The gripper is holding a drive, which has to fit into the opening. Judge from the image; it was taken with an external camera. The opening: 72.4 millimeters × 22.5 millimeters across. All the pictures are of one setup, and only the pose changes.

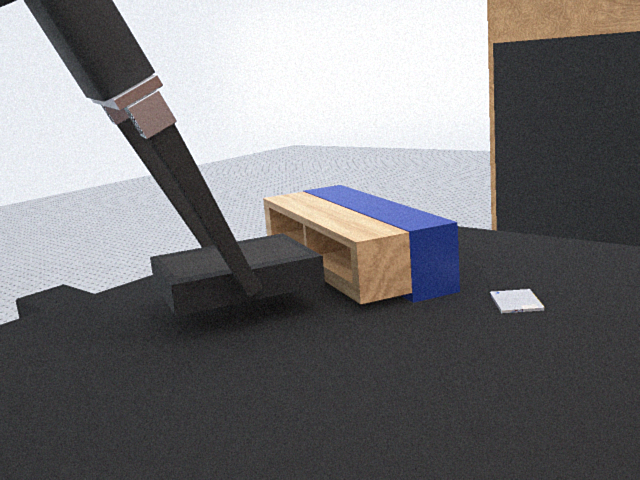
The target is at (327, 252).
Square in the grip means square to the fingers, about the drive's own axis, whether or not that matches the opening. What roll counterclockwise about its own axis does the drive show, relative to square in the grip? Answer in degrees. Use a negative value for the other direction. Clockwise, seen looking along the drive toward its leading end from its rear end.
0.0

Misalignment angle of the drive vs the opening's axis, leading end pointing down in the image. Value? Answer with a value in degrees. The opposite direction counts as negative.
0.0

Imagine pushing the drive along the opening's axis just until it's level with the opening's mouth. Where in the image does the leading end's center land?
(327, 252)

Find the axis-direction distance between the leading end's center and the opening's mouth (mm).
16.7

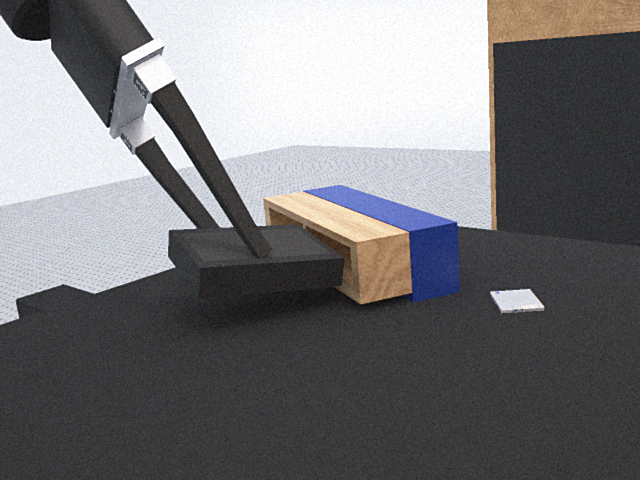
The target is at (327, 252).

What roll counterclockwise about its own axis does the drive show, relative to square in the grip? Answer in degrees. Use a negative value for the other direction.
-28.4

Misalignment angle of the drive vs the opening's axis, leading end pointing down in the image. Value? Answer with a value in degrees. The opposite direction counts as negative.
6.5

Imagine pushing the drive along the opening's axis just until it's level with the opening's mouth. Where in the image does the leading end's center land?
(325, 252)

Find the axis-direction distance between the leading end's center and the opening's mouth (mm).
4.2

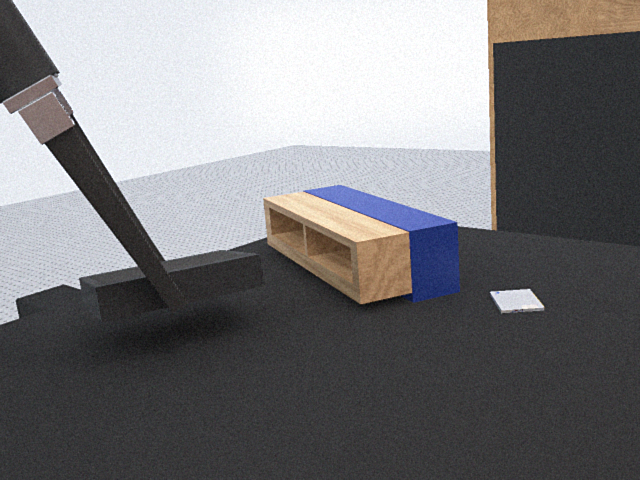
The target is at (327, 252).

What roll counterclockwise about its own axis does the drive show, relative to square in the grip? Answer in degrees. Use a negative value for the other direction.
9.8

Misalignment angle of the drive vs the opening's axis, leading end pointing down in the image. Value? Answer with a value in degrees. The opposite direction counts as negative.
-0.9

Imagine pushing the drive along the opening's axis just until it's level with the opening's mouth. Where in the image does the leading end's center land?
(331, 249)

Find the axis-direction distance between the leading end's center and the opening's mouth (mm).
58.2

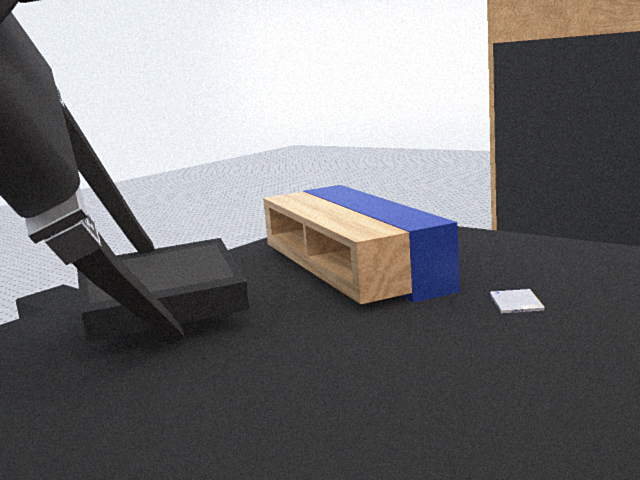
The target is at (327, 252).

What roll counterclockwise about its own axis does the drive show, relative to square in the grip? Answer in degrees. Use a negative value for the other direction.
20.0

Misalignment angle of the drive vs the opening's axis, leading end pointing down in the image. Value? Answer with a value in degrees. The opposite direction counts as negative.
0.5

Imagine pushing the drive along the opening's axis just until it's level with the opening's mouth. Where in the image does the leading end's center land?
(327, 253)

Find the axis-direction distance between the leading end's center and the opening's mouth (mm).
62.0

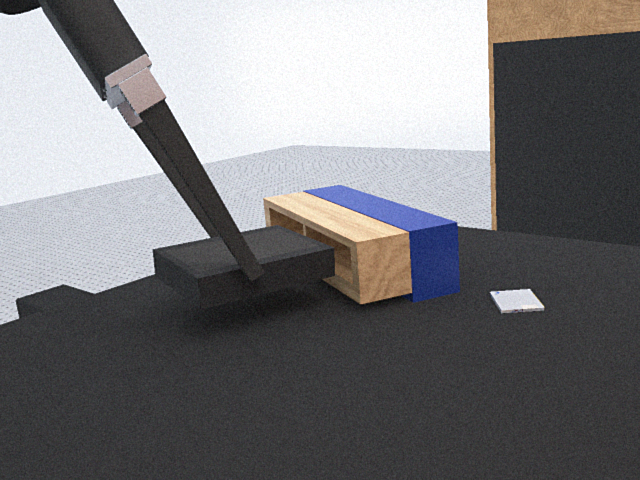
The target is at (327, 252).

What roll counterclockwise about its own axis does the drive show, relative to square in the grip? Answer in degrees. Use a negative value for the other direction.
-10.1

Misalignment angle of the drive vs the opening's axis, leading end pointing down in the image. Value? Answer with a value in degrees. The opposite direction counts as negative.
-1.6

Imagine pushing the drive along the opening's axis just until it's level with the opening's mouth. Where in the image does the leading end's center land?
(321, 245)

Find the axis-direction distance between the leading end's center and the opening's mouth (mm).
11.3

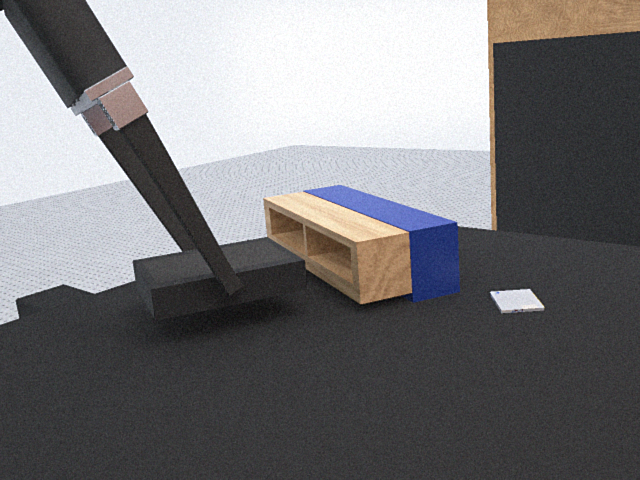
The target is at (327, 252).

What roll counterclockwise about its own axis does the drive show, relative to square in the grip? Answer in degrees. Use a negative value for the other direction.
-5.5

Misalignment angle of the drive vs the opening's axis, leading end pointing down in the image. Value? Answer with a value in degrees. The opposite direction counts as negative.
0.2

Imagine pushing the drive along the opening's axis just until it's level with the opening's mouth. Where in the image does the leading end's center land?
(327, 253)

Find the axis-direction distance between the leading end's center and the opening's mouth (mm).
27.5

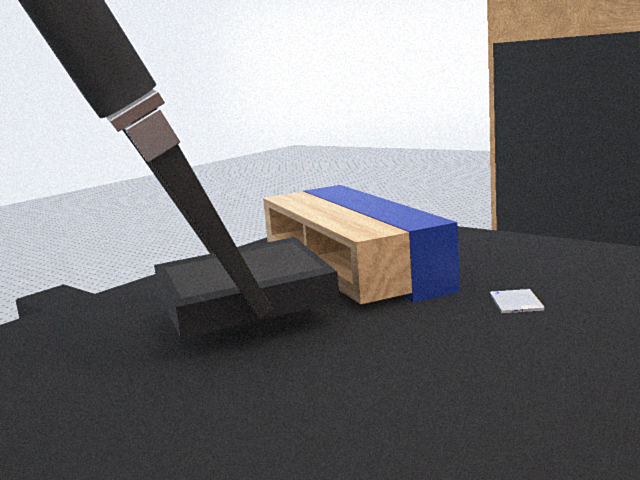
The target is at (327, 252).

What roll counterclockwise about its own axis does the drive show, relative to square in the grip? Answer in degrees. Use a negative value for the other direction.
0.0

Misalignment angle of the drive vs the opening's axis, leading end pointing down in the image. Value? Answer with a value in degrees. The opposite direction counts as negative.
-0.9

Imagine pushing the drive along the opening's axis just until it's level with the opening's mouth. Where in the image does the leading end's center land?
(345, 261)

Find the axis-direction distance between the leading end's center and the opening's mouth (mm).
19.1

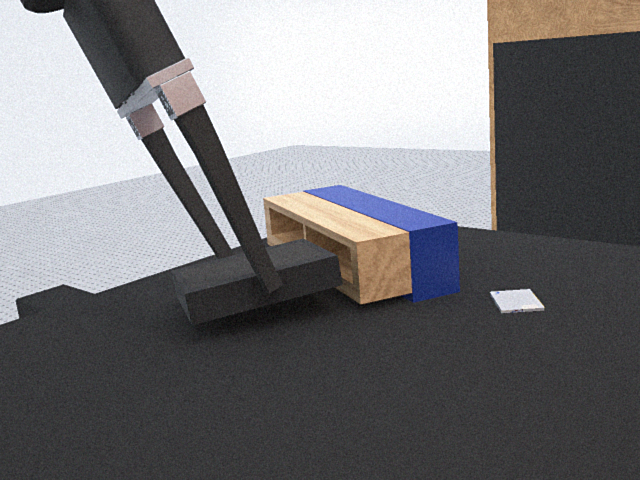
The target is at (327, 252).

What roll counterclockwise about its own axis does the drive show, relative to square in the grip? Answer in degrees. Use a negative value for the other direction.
-4.6

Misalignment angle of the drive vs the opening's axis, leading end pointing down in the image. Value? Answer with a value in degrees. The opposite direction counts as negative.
-3.1

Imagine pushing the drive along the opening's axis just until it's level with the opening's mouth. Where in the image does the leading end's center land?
(333, 257)

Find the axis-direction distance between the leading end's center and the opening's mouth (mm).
7.8
